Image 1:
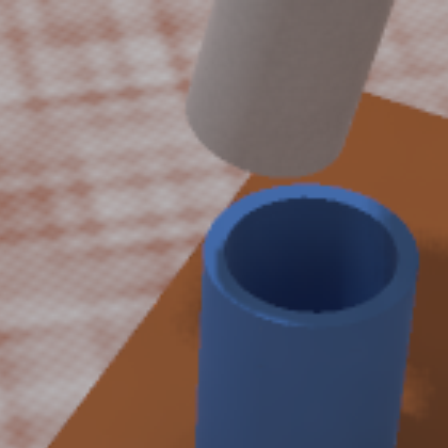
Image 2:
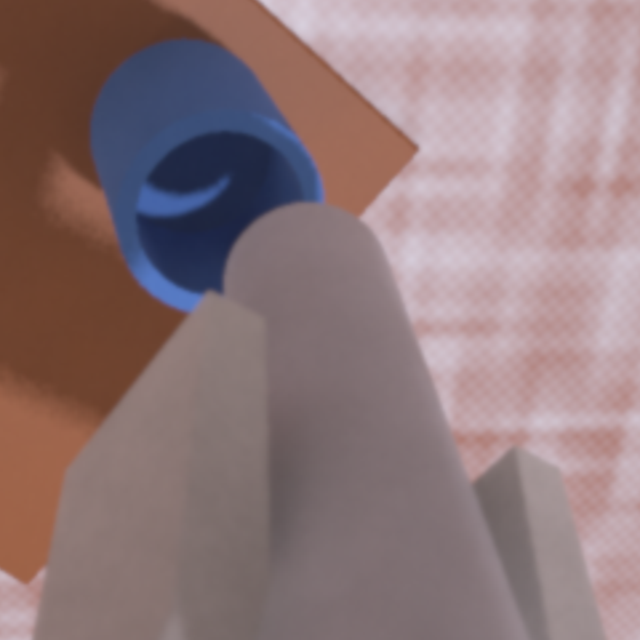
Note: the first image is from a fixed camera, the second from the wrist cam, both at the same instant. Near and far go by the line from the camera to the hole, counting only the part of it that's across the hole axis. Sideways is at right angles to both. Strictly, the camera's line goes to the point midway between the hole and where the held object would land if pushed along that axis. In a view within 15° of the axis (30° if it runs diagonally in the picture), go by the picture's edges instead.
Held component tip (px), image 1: (265, 119)
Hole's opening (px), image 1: (311, 254)
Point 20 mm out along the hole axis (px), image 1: (323, 103)
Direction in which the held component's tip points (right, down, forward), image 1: [-0.20, 0.56, 0.81]
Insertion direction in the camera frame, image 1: [-0.01, 0.62, 0.79]
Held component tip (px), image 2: (307, 286)
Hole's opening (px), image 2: (221, 216)
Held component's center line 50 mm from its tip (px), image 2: (344, 489)
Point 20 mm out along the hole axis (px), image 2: (254, 286)
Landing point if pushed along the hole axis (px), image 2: (272, 223)
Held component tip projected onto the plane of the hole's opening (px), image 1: (257, 255)
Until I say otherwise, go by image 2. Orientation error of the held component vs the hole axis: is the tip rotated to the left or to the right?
Right
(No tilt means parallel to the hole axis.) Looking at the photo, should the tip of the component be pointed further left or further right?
It should be pointed further left.
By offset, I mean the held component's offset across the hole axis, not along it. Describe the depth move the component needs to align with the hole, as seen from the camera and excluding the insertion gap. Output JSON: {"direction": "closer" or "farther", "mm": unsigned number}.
{"direction": "closer", "mm": 3.6}
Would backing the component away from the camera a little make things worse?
Yes
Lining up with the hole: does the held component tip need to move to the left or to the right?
Left
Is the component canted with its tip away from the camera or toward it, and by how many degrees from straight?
Tip away from the camera, 10°
